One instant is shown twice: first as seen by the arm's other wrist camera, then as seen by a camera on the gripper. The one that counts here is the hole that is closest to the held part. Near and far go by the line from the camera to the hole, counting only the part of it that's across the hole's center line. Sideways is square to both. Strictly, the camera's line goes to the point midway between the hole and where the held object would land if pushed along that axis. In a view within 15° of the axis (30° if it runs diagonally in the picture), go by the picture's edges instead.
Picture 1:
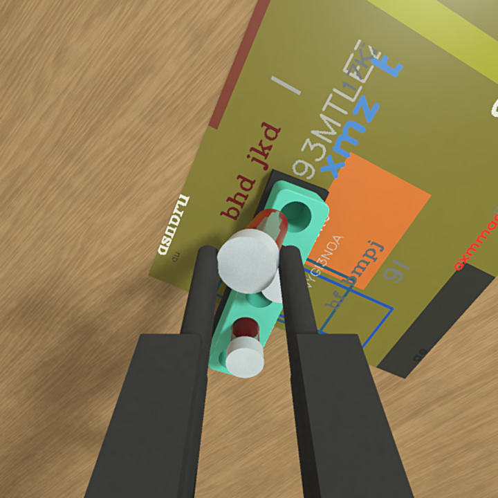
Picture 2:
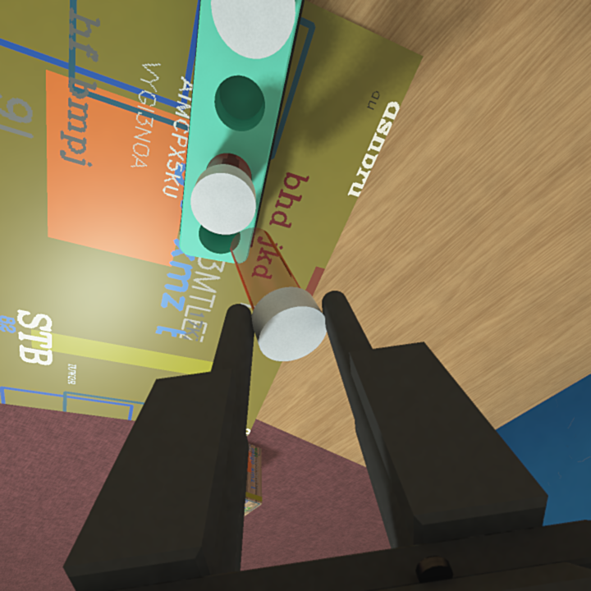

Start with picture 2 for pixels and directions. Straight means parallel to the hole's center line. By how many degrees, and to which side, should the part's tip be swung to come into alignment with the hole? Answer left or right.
13 degrees, right
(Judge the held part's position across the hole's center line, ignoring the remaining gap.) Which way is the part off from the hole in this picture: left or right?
right
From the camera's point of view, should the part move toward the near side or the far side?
Toward the far side.
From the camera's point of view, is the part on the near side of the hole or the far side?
The near side.
